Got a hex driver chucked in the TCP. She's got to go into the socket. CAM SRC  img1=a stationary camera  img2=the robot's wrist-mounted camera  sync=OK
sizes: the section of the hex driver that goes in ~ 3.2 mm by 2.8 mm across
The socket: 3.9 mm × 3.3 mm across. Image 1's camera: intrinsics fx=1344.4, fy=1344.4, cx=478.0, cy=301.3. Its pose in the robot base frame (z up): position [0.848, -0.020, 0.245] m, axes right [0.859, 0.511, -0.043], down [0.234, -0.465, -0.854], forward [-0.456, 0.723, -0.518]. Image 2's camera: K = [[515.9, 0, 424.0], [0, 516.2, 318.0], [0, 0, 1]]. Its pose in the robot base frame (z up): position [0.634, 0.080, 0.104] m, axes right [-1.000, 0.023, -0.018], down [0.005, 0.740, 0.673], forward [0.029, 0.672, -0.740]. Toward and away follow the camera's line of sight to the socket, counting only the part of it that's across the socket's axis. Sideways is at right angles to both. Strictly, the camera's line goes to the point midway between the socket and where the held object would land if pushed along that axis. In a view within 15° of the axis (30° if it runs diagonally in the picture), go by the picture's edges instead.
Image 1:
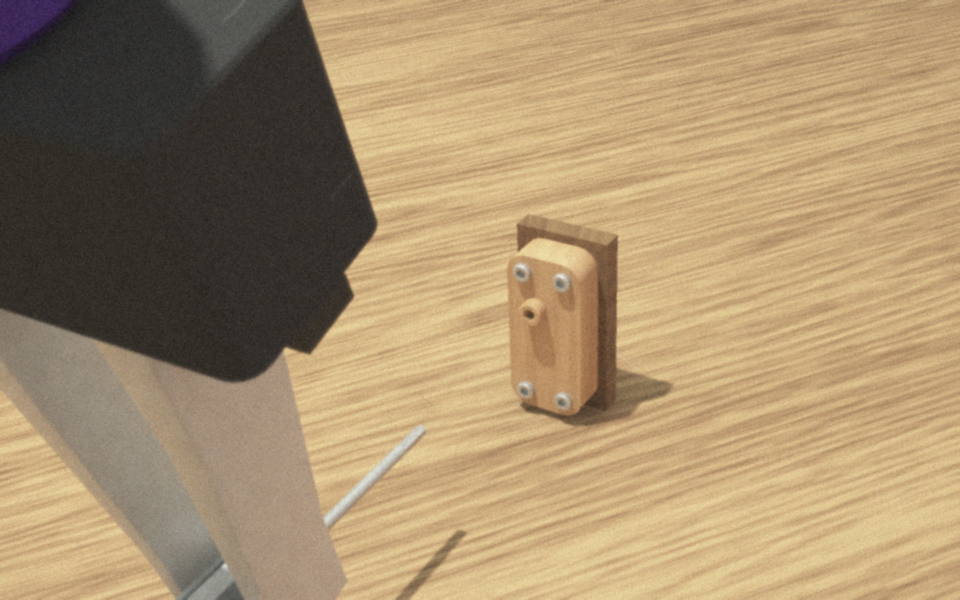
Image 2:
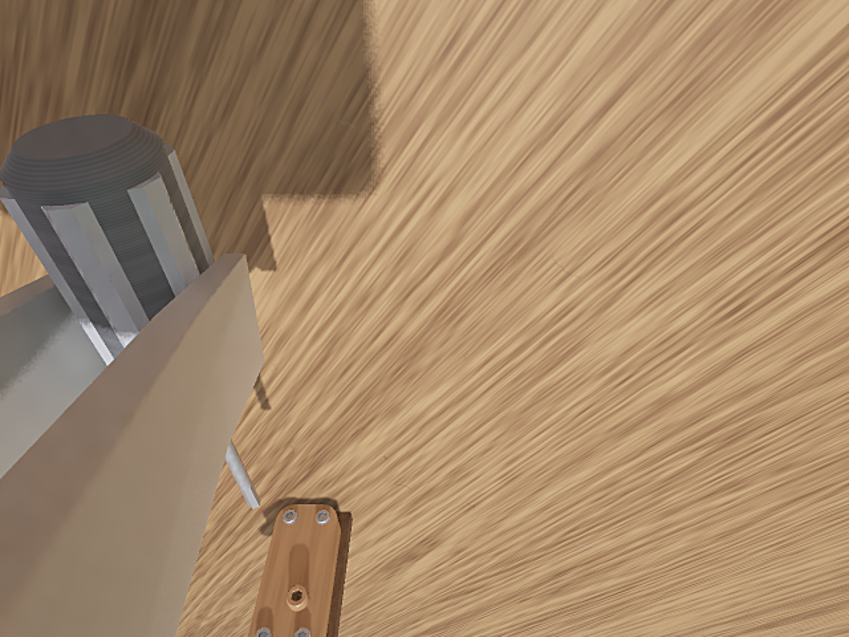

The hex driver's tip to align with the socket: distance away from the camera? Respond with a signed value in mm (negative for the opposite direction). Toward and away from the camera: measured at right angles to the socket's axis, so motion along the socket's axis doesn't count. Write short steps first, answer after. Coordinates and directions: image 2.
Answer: Image 2: tip at (255, 504), socket at (296, 595)
Image 1: tip at (421, 429), socket at (529, 315)
Let g be the gap along the axis, d the offset away from image 2's camera, and s the offset to the right in image 2
s ≈ 0.9 mm
In image 2 it looks 25.4 mm out along the axis: 0.4 g + 0.92 d = 25.4
In image 1 it looks 40.6 mm out along the axis: 0.68 g + 0.19 d + 0.71 s = 40.6
Solving: g = 58.1 mm, d = 2.3 mm
=> -2.3
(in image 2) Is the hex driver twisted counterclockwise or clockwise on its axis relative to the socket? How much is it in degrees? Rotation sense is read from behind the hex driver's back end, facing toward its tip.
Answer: Unclear from this view: somewhere between 6° clockwise and 23° counterclockwise. A closer look or another angle would help.
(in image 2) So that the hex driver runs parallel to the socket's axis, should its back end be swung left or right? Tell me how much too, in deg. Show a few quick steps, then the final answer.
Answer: Tip at (255, 504)
50 mm back along its center line: (195, 381)
If it were straight, that would be at (195, 381)
The difference has a component of 0.0 px left
At about 5.39 px/mm, that's 0.0 / 5.39 = 0.0 mm
Its back end leans asin(0.0 / 50) = 0° that way
=> 0°
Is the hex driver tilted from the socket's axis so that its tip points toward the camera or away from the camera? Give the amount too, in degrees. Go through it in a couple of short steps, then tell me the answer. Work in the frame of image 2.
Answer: If it were straight, the hex driver would be seen about 33° from end-on
It's seen about 33° from end-on
Its back end leans 33 - 33 = 0°
=> 0°
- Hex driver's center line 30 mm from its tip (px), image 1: (355, 495)
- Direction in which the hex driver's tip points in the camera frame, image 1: [0.51, -0.46, 0.72]
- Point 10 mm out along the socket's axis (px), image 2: (290, 583)
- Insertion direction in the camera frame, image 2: [0.02, 0.74, 0.67]
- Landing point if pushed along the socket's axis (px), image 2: (296, 588)
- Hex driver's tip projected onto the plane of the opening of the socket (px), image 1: (530, 322)
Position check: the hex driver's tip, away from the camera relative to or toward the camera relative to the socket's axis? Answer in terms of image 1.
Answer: Away
